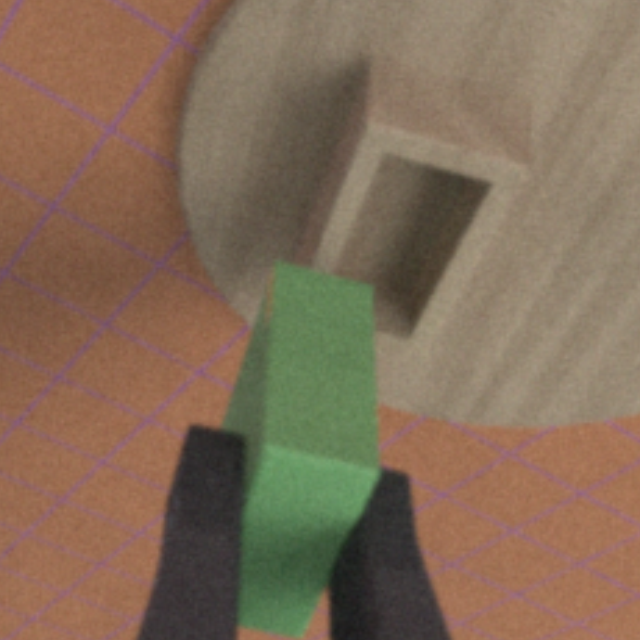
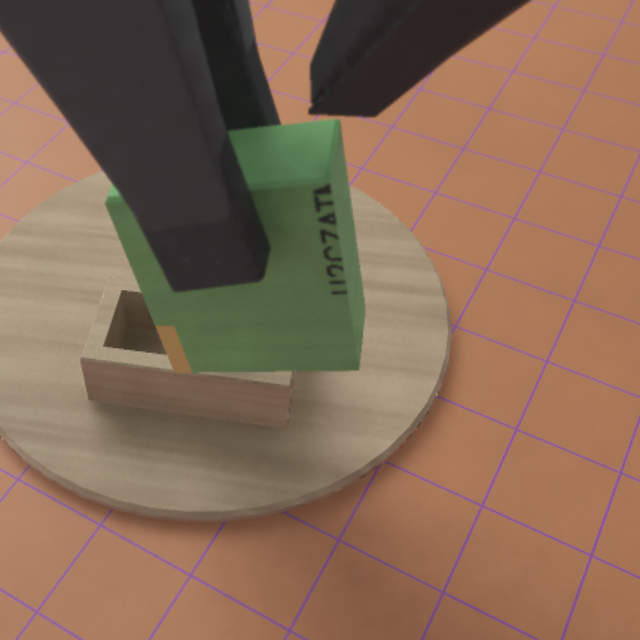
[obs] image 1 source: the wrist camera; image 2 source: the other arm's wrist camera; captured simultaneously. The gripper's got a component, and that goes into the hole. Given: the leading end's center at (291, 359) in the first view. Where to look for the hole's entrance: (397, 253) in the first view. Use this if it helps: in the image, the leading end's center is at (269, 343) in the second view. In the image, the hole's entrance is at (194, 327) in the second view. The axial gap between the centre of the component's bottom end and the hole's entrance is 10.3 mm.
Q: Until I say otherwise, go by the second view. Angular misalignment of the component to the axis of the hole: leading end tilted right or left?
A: right
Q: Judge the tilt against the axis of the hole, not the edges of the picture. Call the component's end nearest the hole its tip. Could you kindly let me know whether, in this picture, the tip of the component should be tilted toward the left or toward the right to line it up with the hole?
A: The tip should be tilted toward the left.
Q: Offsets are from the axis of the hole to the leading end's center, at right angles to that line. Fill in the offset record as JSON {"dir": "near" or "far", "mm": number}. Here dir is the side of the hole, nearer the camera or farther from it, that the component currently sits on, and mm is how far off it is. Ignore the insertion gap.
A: {"dir": "near", "mm": 12}
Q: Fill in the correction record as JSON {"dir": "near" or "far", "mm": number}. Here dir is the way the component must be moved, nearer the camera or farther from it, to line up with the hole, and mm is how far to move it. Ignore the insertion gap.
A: {"dir": "far", "mm": 12}
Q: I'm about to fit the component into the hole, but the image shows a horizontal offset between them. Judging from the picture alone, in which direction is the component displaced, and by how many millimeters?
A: Right, 14 mm.
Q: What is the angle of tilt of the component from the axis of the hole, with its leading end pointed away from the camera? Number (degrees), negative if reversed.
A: -3
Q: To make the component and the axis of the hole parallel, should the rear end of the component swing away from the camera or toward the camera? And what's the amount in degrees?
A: toward, 3 degrees
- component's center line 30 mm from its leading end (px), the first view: (285, 506)
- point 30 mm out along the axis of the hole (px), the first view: (384, 426)
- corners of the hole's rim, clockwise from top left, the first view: (383, 151), (493, 183), (408, 339), (314, 315)
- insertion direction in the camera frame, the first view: [0.11, -0.83, 0.55]
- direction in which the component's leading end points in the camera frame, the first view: [0.03, -0.70, 0.72]
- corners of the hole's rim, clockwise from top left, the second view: (121, 289), (284, 309), (274, 369), (102, 346)
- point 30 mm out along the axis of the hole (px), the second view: (190, 205)
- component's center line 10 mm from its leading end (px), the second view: (258, 302)
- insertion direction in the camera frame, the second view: [0.05, 0.59, 0.80]
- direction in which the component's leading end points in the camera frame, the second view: [0.27, 0.62, 0.73]
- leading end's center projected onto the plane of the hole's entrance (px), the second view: (266, 379)
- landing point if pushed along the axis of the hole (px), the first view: (298, 306)
